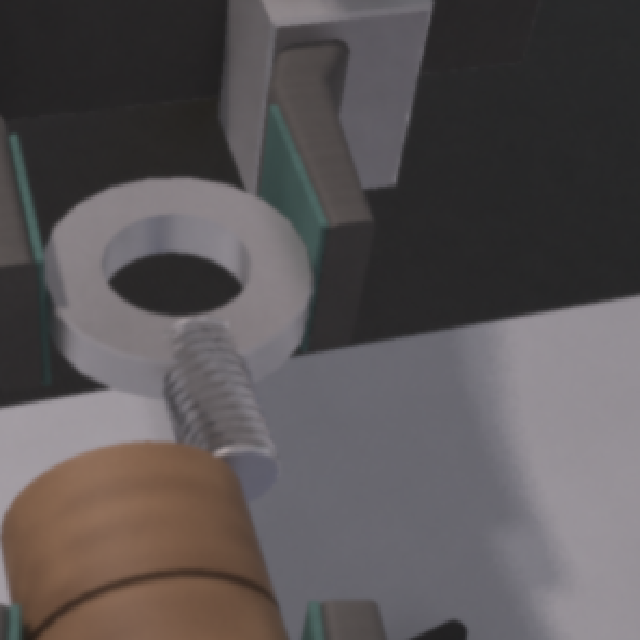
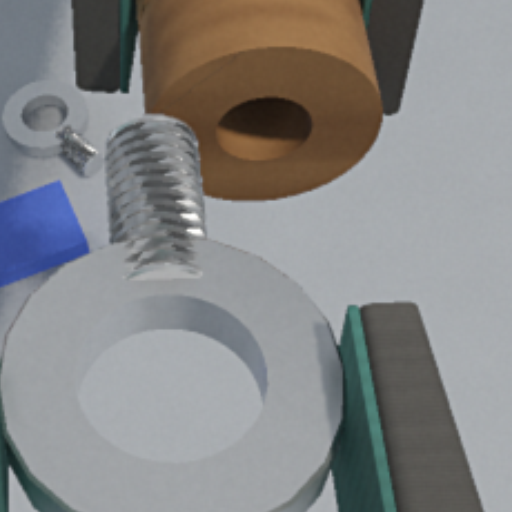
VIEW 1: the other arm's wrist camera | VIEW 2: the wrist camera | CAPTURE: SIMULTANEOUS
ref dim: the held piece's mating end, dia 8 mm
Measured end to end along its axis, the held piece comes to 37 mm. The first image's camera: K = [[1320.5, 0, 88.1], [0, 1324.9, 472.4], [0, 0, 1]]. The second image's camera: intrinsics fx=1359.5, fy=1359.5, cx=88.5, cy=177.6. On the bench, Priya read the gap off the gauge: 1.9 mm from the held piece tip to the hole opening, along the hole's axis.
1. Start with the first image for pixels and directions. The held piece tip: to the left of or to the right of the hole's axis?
Right
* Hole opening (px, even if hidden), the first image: (123, 522)
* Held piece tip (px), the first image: (235, 480)
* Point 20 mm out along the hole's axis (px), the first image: (82, 348)
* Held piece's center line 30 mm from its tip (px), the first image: (162, 239)
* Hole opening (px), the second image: (264, 129)
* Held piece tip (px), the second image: (150, 142)
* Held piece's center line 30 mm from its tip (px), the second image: (176, 467)
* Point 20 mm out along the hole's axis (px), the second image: (293, 327)
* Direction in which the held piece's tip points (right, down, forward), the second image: [-0.03, -0.78, 0.63]
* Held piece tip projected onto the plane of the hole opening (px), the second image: (149, 126)
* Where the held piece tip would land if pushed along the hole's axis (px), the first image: (241, 497)
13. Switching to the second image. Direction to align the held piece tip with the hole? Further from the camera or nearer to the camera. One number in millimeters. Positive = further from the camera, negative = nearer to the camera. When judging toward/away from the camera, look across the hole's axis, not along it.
2
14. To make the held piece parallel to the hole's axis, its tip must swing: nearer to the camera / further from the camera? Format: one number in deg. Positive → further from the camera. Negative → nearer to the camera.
0
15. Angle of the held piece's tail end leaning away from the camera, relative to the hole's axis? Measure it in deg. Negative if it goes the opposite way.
0
